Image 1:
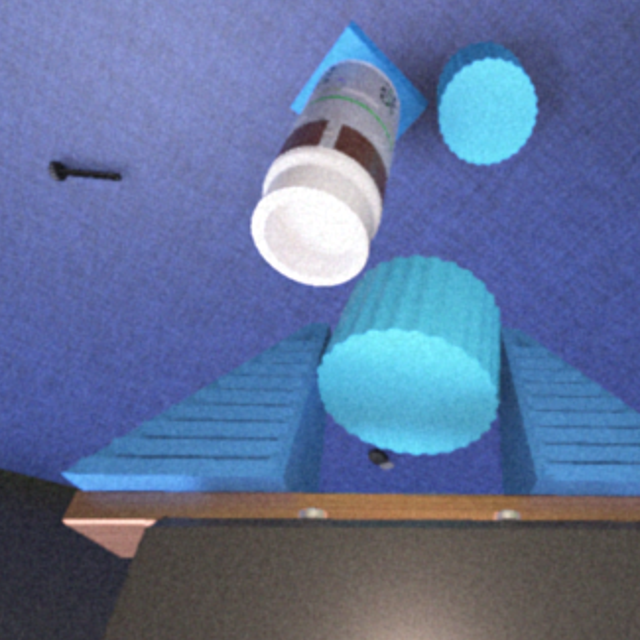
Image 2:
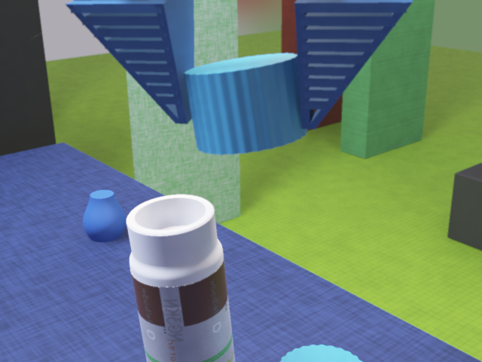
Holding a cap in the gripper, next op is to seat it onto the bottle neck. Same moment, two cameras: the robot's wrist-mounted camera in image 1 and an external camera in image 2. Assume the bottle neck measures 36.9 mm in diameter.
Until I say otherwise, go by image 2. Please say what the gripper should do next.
Swing the cap's rear end 3.4 deg to the right and 7.7 deg nearer to the camera, pivoting on its leading end. Shift the cap 35.9 mm to the left and 12.7 mm further from the camera. Then slide it straight on.
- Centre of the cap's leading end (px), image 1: (423, 322)
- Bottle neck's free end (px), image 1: (311, 242)
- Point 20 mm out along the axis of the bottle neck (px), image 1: (297, 282)
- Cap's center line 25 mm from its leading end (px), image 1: (409, 388)
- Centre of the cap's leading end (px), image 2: (252, 139)
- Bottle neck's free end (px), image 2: (170, 213)
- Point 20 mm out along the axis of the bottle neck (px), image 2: (163, 169)
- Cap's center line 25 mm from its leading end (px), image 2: (242, 74)
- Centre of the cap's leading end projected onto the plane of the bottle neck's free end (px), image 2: (258, 216)
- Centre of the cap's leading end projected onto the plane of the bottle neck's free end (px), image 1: (428, 250)
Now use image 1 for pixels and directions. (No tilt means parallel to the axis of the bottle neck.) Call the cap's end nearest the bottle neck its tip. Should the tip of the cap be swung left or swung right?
It should be swung left.
